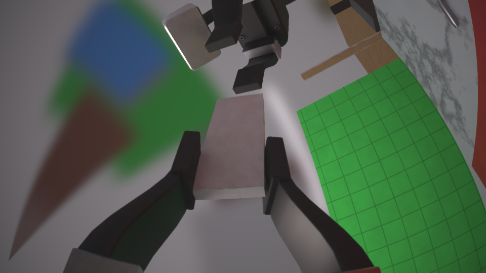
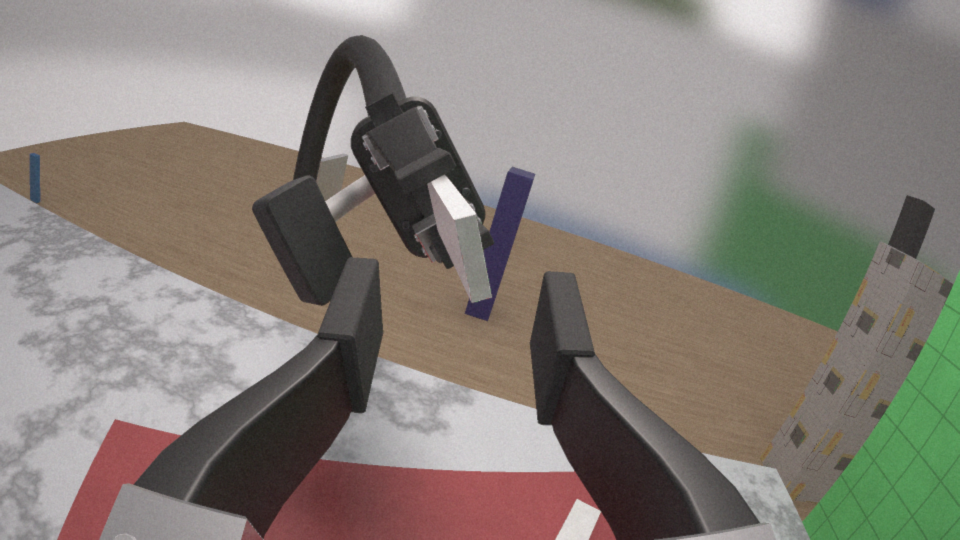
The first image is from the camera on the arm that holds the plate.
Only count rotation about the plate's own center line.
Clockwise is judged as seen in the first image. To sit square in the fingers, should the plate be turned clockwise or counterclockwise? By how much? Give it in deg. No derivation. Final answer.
15 degrees clockwise
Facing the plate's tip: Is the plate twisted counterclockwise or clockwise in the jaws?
clockwise
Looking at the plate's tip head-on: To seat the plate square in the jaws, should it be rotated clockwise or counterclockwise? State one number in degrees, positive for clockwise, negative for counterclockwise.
-15
